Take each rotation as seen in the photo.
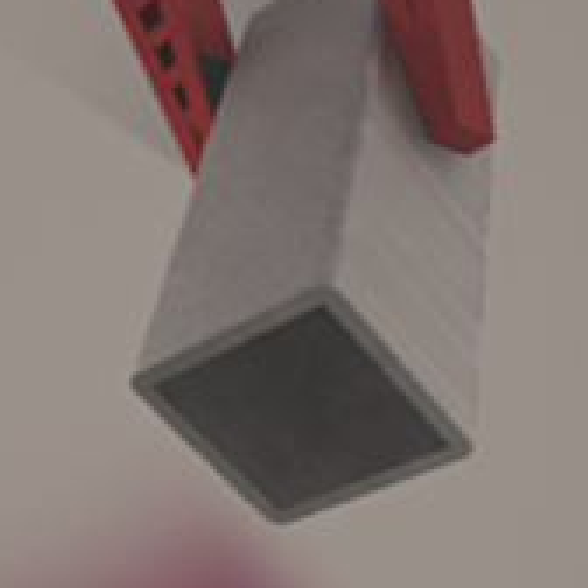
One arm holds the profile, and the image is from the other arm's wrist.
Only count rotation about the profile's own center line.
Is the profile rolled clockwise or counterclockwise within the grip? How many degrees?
4° clockwise
